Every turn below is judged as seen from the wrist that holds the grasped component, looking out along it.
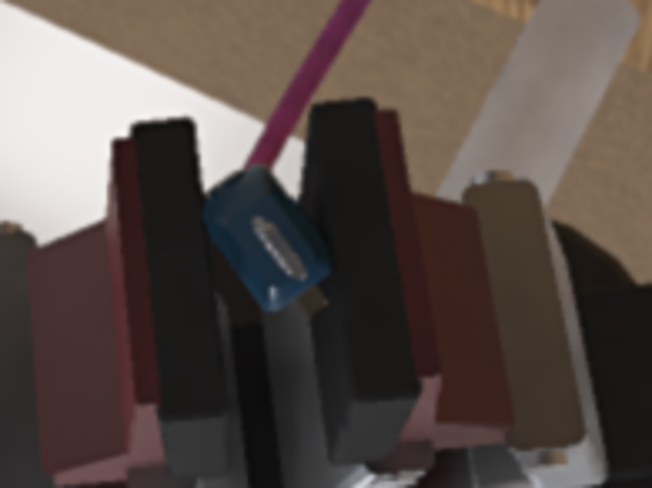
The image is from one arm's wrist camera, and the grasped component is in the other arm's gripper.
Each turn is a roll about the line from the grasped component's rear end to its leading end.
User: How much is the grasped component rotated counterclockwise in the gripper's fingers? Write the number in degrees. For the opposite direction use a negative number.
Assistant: -30
